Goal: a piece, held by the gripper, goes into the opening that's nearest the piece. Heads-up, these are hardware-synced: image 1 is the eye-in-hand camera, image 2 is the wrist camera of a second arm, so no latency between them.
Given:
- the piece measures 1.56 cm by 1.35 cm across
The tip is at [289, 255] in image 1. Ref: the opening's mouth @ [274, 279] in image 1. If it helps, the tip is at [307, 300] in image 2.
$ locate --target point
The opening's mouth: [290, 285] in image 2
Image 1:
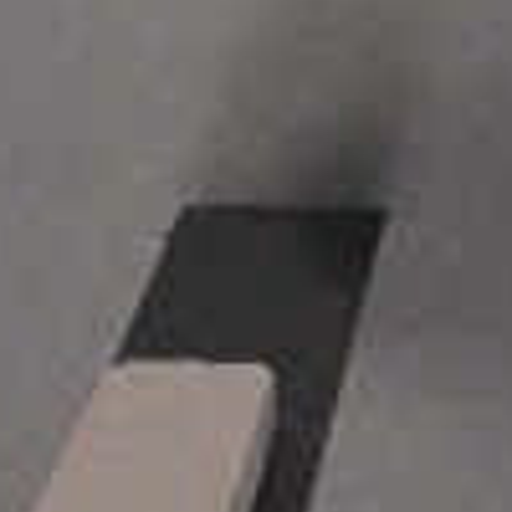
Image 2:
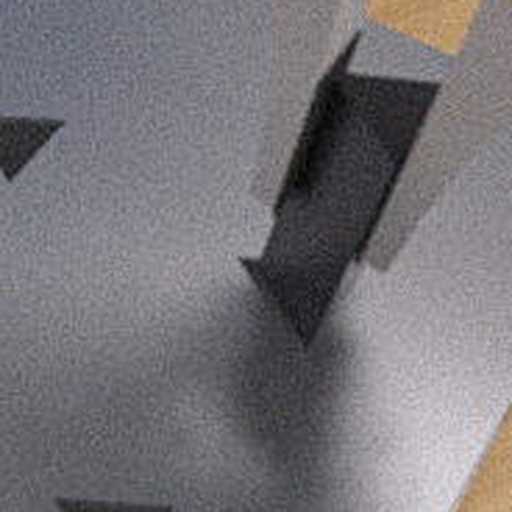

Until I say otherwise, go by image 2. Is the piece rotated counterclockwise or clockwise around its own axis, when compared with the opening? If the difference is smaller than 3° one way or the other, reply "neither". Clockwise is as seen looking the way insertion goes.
neither
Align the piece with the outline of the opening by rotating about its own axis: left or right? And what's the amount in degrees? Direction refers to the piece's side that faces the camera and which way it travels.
0°
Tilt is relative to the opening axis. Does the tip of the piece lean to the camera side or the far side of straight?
It leans to the far side, by 2°.
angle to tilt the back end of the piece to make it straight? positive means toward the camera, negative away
-2°
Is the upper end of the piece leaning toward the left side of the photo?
No
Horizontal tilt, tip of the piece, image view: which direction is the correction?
Right
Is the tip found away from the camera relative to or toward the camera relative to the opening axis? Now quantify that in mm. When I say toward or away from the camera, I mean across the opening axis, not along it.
Toward, 2.7 mm
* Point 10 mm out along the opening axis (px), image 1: [243, 381]
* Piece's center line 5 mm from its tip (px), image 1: [274, 299]
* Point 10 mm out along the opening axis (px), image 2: [299, 247]
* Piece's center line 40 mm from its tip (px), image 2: [376, 141]
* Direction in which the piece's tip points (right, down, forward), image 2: [-0.08, 0.54, 0.84]
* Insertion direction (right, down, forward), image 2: [-0.01, 0.60, 0.80]
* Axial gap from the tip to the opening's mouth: 1.1 mm
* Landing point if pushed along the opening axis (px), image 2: [306, 304]
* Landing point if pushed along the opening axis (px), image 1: [292, 245]
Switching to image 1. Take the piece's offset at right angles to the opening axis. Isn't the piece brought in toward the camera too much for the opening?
Yes
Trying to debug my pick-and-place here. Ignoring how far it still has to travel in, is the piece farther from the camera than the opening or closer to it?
Closer
